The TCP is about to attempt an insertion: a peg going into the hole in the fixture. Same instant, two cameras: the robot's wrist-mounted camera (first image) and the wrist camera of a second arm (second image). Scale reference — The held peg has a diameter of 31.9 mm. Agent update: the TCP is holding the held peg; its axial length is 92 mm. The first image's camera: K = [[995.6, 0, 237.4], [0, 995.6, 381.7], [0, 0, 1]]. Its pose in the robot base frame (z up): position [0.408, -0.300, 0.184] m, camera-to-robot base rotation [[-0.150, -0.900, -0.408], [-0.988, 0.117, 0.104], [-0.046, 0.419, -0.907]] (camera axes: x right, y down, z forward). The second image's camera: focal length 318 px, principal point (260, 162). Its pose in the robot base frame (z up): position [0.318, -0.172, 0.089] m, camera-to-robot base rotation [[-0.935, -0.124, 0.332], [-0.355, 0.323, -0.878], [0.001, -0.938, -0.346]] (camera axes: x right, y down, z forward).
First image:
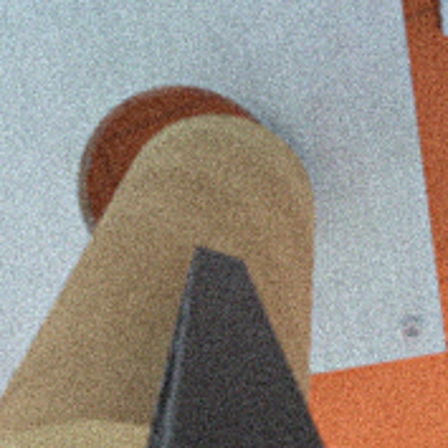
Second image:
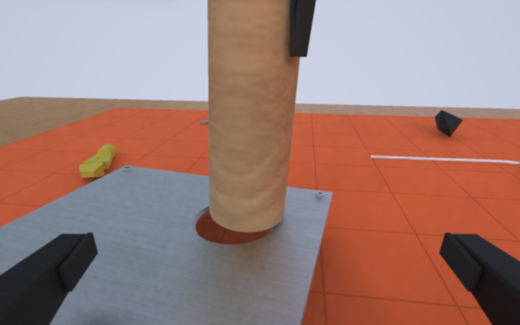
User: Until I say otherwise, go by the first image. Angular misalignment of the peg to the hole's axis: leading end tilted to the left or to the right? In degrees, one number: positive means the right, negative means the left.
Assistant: 0
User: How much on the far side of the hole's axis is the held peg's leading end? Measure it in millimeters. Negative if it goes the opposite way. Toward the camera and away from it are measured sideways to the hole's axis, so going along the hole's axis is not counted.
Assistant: 0.2
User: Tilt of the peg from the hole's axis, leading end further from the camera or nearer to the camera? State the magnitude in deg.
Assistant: nearer, 5°
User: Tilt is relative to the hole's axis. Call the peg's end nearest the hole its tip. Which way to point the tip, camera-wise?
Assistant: Away from the camera.
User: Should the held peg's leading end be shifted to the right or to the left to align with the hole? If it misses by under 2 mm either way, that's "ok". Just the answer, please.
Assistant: left
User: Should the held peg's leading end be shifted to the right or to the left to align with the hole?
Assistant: left
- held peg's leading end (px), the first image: (218, 211)
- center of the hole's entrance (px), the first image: (181, 193)
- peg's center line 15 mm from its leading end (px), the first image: (209, 244)
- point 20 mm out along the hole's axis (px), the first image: (167, 226)
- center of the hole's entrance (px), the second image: (234, 219)
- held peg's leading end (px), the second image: (246, 209)
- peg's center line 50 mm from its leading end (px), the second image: (252, 93)
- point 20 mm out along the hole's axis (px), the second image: (233, 175)
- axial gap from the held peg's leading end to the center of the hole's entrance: 2.5 mm
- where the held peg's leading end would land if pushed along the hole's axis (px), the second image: (247, 214)
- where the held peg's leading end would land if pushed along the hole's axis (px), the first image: (219, 207)
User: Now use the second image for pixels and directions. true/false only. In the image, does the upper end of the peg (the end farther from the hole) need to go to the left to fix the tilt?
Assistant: true
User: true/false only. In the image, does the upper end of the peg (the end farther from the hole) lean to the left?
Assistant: false
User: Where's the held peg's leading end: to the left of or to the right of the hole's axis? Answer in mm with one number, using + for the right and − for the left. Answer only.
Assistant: 5.4
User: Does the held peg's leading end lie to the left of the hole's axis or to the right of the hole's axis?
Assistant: right
